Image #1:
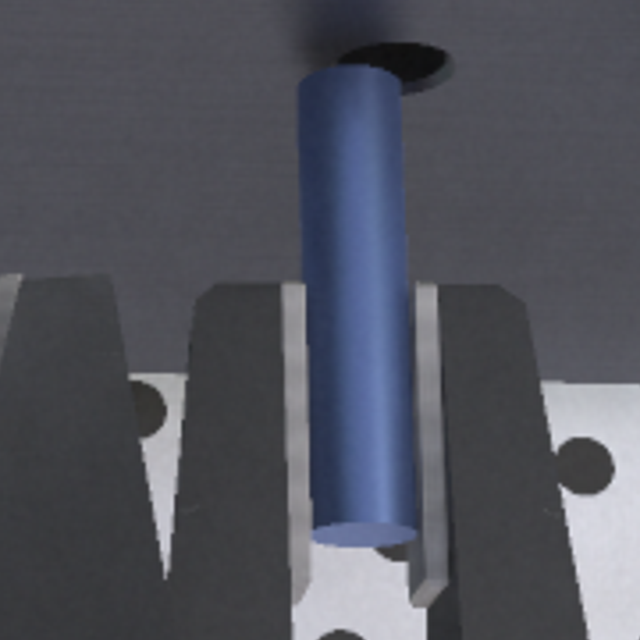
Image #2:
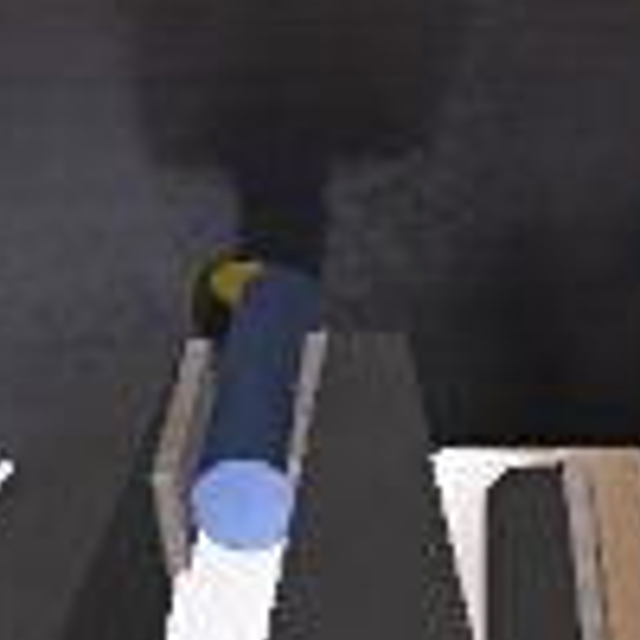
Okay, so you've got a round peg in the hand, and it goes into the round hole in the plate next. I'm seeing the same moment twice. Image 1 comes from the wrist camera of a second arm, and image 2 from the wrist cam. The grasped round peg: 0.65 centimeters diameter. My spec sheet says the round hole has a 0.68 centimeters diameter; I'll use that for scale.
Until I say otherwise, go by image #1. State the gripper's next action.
Shift the round peg 2.8 mm right. Then slide it straight in.
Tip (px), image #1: [348, 88]
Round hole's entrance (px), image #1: [392, 70]
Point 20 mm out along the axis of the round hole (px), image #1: [404, 373]
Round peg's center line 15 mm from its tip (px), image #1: [355, 313]
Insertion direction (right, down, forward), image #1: [0.01, -0.95, 0.31]
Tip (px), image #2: [280, 307]
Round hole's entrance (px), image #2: [244, 306]
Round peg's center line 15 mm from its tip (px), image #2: [263, 401]
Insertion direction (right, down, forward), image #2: [0.04, -0.46, 0.89]
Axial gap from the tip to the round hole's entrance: 1.2 mm
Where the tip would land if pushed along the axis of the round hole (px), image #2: [281, 301]
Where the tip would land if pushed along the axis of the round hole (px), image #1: [347, 71]
